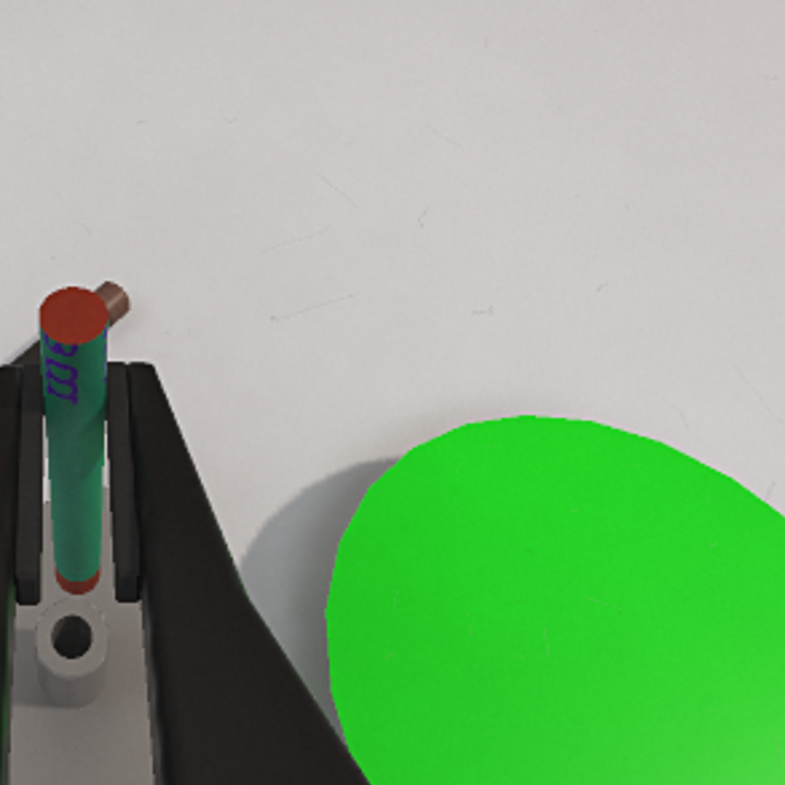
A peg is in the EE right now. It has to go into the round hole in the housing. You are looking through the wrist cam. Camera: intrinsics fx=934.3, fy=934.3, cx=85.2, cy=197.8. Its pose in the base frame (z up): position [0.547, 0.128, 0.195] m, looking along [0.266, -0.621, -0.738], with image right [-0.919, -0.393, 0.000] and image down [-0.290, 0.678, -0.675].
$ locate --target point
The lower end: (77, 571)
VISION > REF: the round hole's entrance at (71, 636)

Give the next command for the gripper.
Shift the peg 1.2 mm left. Then push it straight in.
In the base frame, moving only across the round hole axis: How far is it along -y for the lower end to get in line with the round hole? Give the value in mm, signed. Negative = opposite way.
-0.5
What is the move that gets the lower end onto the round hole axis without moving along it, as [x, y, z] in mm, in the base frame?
[1.1, 0.5, 0.0]
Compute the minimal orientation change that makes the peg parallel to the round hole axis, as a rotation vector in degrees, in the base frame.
[0, 0, 0]
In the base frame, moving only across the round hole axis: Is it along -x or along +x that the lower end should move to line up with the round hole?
+x
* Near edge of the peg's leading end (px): (78, 595)
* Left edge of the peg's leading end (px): (54, 572)
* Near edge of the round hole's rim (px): (72, 659)
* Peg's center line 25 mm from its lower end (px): (76, 498)
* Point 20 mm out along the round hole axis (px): (70, 594)
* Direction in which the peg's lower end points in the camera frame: [0.00, 0.68, 0.74]
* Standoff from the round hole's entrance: 29.5 mm
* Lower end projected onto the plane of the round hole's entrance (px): (78, 636)
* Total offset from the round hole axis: 1.2 mm
